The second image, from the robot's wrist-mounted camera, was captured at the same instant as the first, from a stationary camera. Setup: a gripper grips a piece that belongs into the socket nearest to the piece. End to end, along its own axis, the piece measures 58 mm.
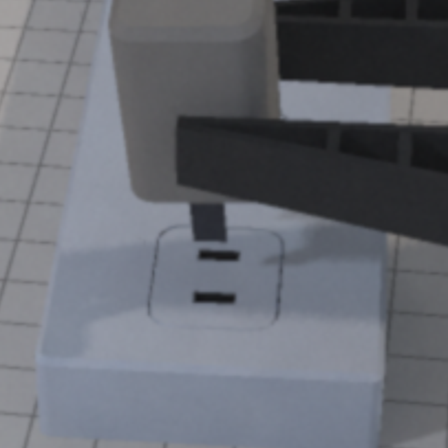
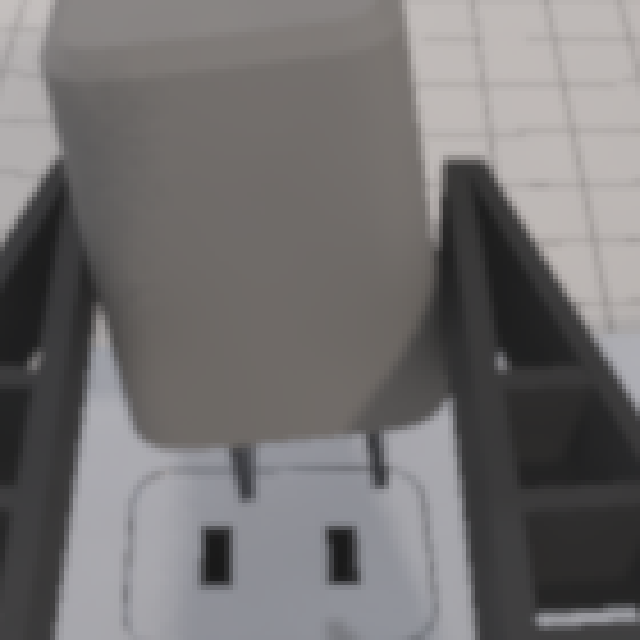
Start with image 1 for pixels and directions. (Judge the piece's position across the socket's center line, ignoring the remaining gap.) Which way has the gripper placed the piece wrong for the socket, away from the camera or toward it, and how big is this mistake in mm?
Away from the camera, 3.3 mm.
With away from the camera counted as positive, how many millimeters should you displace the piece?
-3.3 mm
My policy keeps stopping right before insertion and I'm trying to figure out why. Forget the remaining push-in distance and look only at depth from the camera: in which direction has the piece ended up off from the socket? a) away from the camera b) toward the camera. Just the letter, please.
a
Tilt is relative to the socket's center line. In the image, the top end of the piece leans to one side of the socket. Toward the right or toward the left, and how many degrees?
Toward the left, 4.4°
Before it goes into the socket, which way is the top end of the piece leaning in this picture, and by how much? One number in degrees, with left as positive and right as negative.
4.4°
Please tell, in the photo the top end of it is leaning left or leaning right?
left
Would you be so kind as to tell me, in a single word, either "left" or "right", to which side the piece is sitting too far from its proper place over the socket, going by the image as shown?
left
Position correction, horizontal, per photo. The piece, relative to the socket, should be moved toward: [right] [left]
Right
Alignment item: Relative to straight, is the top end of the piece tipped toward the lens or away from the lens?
The top end is tipped 8.0° toward the lens.
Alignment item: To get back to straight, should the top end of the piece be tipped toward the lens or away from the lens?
The top end should be tipped 8.0° away from the lens.
